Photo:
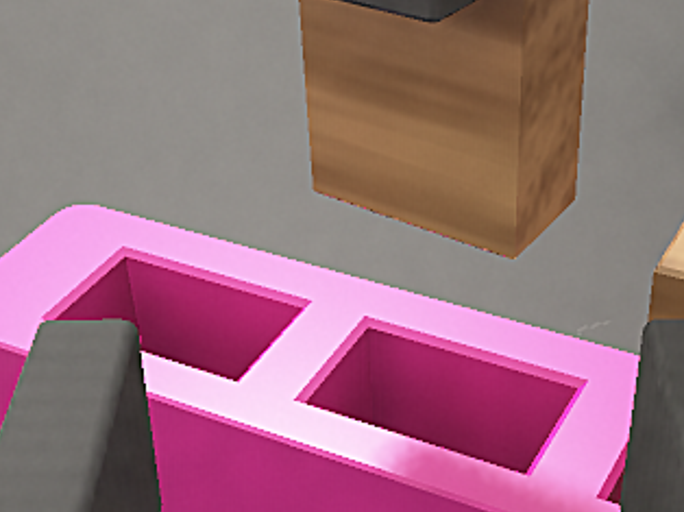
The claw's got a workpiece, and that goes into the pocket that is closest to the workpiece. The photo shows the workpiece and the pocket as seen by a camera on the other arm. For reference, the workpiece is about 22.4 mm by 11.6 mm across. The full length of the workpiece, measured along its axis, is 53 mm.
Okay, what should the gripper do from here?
Twist the workpiece 7° counterclockwise, as seen from its tail end. Then guide it straight in.
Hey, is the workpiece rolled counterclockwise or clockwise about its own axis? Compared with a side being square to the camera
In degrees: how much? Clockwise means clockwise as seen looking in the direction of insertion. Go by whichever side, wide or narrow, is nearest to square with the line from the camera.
Clockwise, 32°
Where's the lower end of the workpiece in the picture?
[442, 199]
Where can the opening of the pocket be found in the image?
[441, 390]
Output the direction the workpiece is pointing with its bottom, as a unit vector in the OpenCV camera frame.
[0.03, 0.77, 0.63]
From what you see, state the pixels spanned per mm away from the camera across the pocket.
6.1
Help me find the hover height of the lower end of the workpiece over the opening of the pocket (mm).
24.0 mm
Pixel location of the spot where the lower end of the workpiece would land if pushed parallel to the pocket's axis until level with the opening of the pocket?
[443, 389]
